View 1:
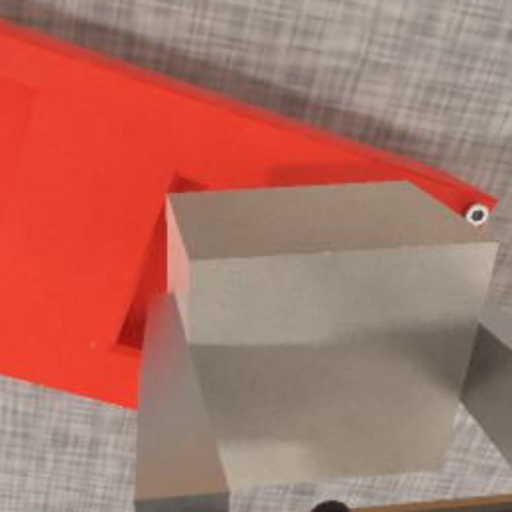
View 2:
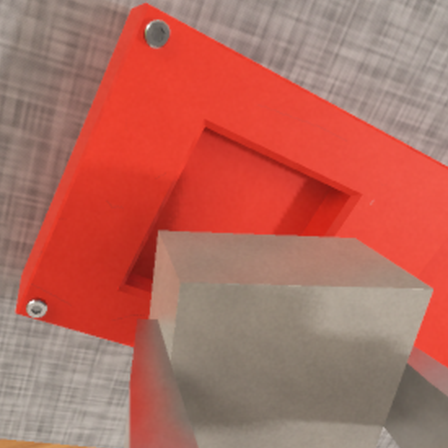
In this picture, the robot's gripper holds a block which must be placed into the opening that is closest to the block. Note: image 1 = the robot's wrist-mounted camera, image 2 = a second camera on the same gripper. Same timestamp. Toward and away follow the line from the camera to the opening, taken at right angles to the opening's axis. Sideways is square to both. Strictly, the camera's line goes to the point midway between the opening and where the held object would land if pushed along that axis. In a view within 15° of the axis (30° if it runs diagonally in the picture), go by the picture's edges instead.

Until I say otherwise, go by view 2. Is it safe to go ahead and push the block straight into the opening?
No. Tilt the block's back end 4° farther from the camera, pivoting on its leading end. Turn it 20° clockwise, as seen from its back end. Shift the block 13.5 mm right and 7.5 mm closer to the camera. Then guide it straight in.
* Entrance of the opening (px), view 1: (237, 295)
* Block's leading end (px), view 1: (279, 291)
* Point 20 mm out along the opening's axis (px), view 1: (252, 336)
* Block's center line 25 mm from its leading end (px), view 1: (321, 363)
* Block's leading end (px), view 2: (241, 321)
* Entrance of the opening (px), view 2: (238, 242)
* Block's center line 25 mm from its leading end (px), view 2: (277, 380)
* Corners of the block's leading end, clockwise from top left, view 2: (158, 230), (355, 237), (310, 396), (140, 396)
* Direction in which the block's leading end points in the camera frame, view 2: [-0.08, -0.36, 0.93]
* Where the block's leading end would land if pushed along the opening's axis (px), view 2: (216, 281)
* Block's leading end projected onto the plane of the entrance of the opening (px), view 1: (257, 249)
